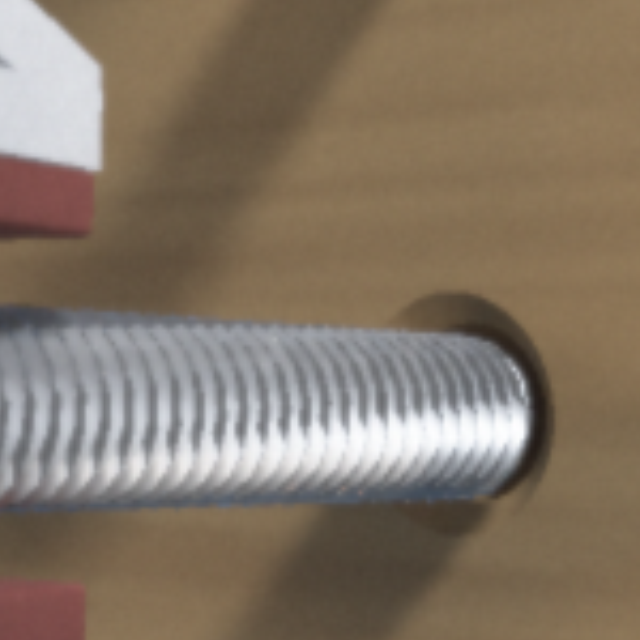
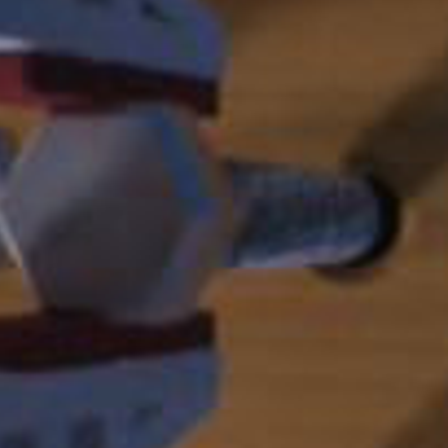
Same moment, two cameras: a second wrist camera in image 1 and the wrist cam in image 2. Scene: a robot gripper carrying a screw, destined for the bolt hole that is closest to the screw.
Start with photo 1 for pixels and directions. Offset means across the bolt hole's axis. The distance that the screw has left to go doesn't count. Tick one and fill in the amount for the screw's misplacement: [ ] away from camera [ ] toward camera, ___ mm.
Toward camera, 1 mm

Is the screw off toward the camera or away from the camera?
toward the camera

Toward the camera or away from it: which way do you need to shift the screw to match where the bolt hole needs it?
Away

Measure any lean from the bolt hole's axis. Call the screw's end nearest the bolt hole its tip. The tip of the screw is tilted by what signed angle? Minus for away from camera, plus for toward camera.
-4°

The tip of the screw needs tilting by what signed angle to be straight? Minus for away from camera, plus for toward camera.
+4°

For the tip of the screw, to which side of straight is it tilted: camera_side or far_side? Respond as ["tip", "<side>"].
["tip", "far_side"]

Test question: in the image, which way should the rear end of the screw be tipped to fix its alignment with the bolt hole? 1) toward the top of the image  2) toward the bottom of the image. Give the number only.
2
